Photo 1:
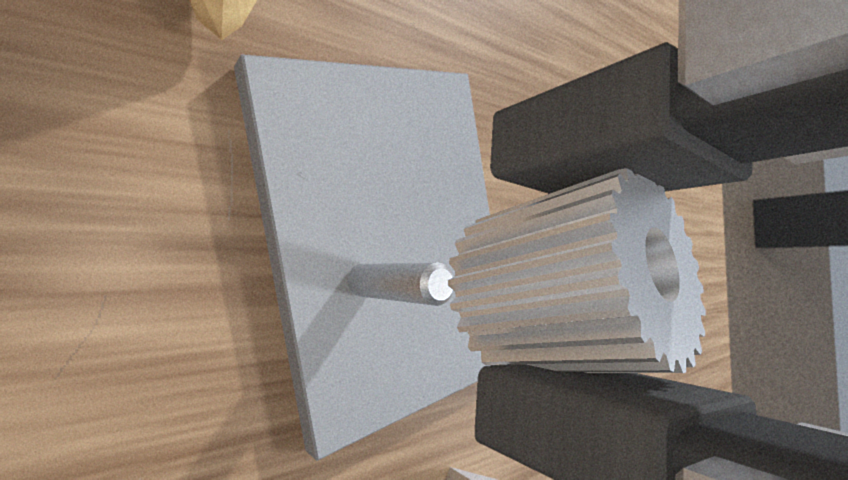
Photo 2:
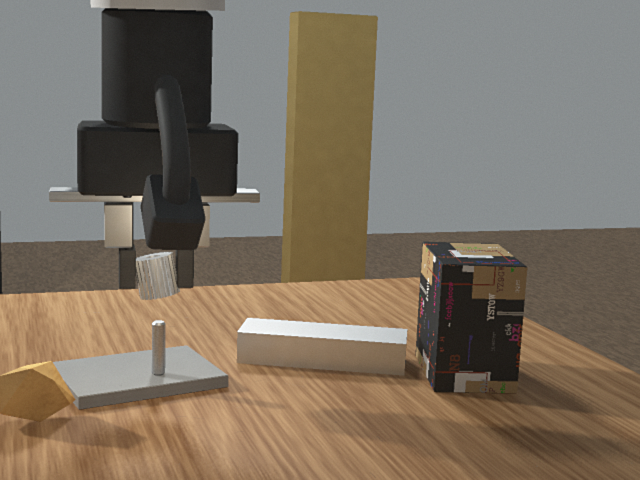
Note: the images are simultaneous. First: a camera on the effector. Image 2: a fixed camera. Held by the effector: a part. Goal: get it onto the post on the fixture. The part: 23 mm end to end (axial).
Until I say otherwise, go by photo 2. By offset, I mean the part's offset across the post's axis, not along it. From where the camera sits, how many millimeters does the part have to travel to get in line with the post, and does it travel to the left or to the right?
0.6 mm, to the left
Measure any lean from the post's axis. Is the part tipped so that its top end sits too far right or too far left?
left
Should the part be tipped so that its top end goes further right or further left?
right
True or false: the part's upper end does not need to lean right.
false
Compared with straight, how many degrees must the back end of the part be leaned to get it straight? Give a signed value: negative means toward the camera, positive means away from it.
-3.7°
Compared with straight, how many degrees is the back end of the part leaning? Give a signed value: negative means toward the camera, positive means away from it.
+3.7°
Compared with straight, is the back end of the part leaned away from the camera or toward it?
Away from the camera
